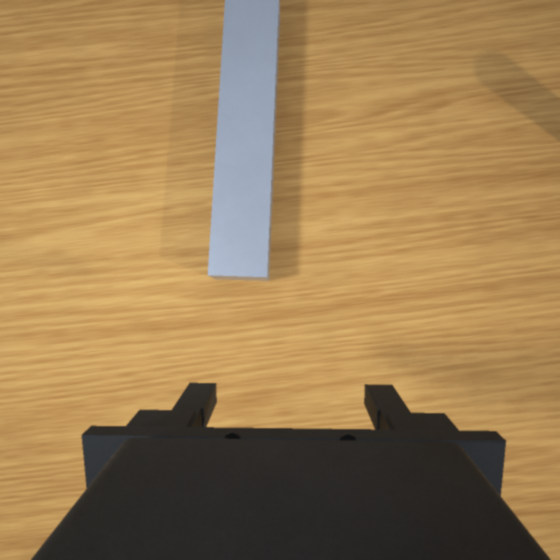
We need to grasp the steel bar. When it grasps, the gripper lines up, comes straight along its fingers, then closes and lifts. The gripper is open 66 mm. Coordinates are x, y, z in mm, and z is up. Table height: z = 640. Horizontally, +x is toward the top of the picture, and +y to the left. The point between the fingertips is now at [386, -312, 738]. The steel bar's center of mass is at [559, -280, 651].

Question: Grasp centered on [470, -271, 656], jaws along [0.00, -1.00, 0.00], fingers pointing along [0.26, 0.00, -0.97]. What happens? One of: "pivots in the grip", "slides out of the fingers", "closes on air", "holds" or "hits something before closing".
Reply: pivots in the grip
